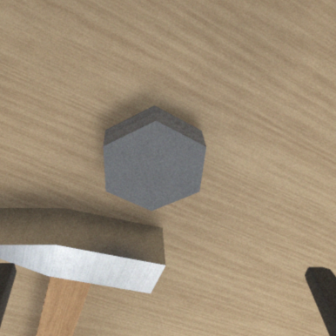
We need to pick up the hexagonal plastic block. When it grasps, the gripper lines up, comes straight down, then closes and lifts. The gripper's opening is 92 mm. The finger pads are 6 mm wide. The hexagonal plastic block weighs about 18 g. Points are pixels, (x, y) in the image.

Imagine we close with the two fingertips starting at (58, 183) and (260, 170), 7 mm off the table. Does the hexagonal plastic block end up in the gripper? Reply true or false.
true
